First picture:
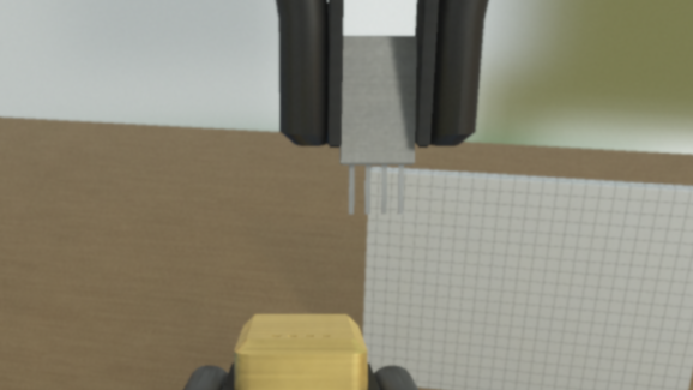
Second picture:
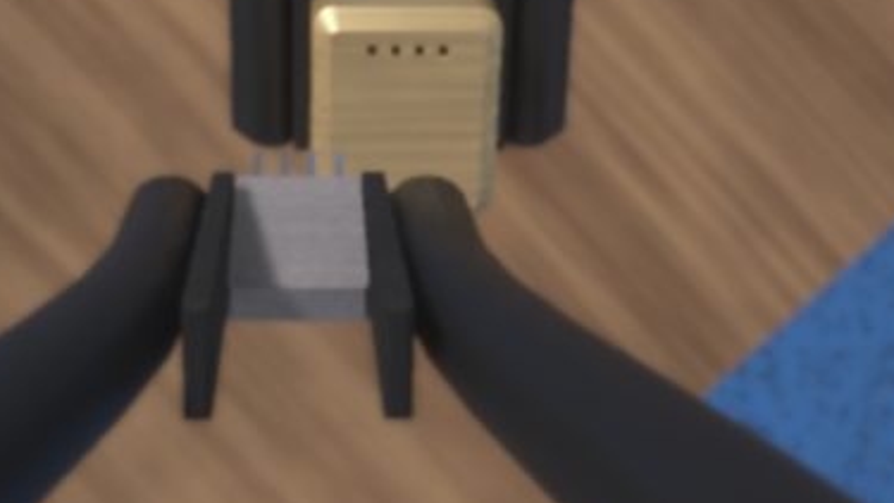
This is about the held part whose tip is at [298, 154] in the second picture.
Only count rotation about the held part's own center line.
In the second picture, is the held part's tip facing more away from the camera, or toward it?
away
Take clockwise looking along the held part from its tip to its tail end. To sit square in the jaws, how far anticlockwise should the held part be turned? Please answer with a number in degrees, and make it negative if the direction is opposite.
0.0
